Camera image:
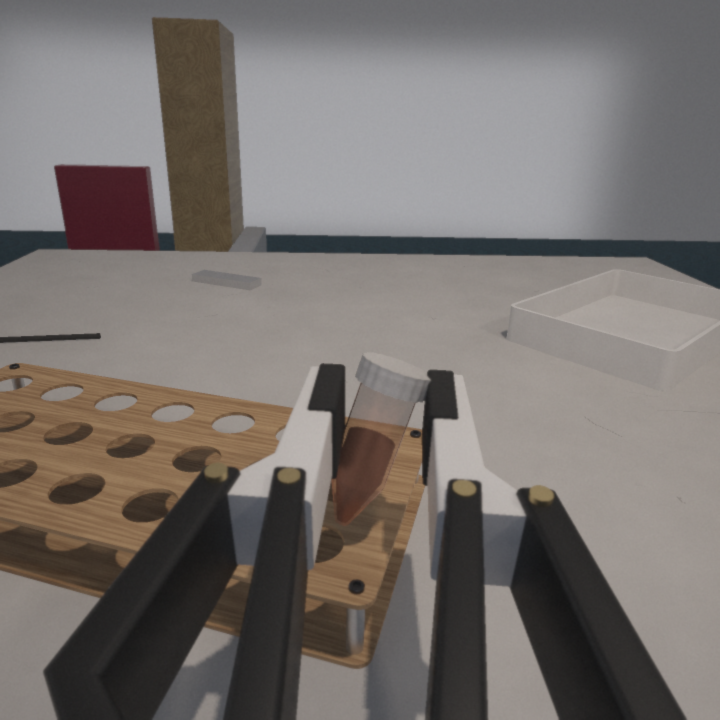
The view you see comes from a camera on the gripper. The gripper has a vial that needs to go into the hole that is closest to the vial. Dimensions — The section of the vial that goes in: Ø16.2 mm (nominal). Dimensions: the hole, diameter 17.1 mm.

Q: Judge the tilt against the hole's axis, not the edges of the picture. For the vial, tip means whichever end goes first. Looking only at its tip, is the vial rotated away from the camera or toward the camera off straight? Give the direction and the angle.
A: Toward the camera, 10.7°

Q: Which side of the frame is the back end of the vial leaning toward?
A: Right

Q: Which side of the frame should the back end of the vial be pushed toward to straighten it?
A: Left

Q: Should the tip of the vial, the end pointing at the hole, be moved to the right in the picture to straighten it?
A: Yes

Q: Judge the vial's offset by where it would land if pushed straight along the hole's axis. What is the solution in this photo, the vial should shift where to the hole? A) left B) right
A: A
